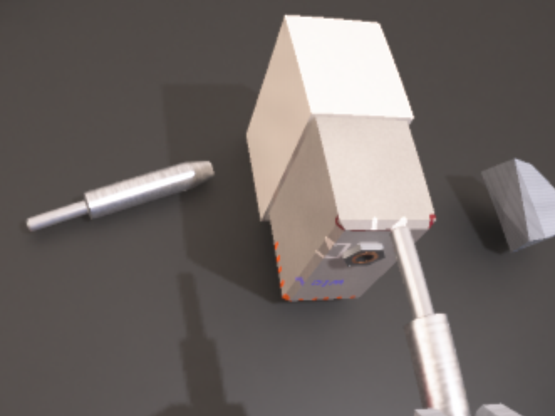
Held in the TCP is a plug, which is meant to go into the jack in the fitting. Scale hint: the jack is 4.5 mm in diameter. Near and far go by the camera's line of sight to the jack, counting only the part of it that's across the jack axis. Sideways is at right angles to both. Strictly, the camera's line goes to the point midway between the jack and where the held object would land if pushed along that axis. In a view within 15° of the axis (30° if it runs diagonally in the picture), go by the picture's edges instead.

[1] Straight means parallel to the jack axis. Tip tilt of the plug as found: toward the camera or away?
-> As found, the tip is tilted 3° toward the camera.
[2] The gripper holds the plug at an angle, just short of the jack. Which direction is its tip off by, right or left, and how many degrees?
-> Left, 4 degrees
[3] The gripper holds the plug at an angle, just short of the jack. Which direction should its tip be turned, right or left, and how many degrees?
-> Right, 4 degrees
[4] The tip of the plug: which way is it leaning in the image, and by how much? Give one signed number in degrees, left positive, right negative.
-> 4°
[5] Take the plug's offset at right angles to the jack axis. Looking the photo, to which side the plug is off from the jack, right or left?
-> Right
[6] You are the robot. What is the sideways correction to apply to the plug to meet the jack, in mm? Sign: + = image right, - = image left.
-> -8.3 mm
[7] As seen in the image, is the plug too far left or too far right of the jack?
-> Too far right
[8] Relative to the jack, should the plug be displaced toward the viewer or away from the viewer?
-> Away from the viewer
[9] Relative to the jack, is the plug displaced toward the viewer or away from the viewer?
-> Toward the viewer
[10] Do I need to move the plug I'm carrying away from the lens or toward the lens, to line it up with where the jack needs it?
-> I need to move it away from the lens.
